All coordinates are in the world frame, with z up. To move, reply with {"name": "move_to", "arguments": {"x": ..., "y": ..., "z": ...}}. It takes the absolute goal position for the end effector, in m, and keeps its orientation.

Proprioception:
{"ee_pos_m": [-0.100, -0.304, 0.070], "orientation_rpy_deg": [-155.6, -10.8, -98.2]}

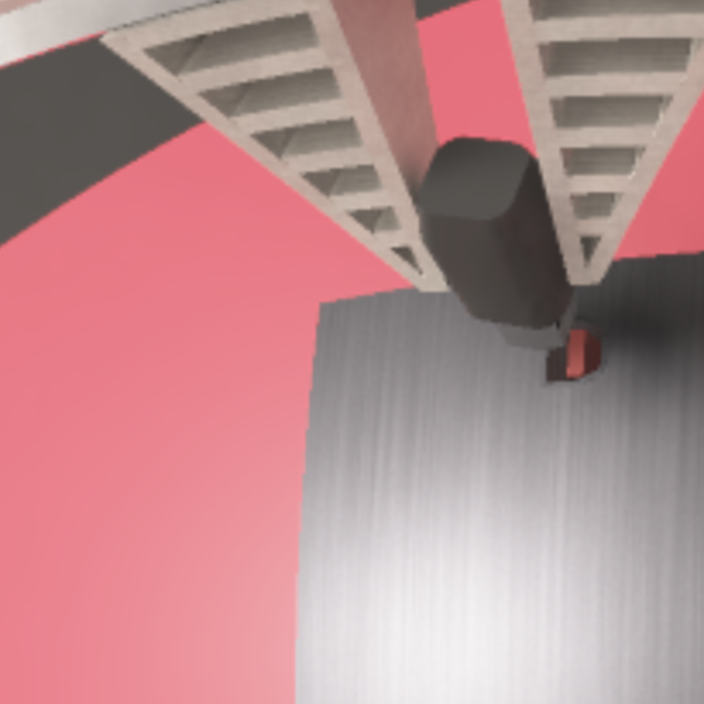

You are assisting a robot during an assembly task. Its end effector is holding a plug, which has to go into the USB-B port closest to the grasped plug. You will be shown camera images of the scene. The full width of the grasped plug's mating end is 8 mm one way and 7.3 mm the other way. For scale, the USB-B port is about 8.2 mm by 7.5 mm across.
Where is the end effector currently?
[-0.100, -0.304, 0.070]

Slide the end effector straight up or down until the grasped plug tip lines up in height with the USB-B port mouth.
{"name": "move_to", "arguments": {"x": -0.100, "y": -0.304, "z": 0.065}}
